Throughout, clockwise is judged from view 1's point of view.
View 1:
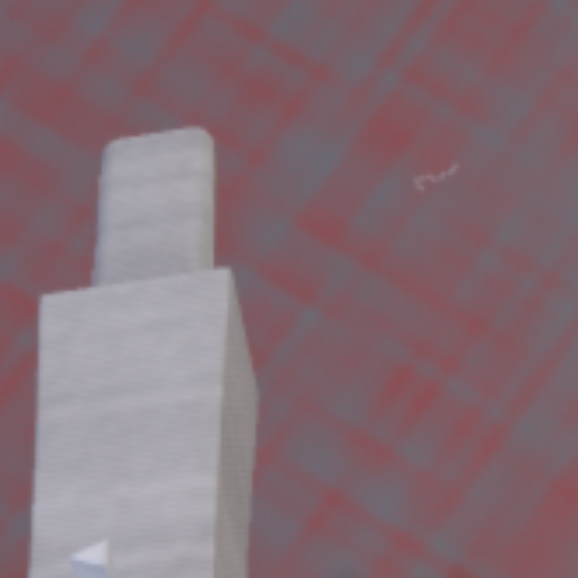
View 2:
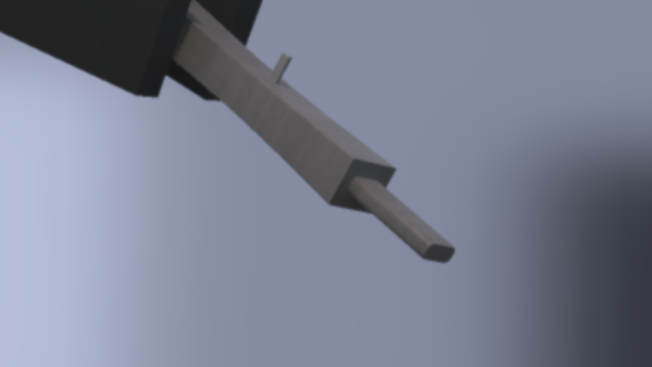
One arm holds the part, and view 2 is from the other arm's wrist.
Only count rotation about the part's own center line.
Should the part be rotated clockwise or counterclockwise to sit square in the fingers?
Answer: clockwise
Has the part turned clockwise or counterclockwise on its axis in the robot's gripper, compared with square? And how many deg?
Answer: 9° counterclockwise
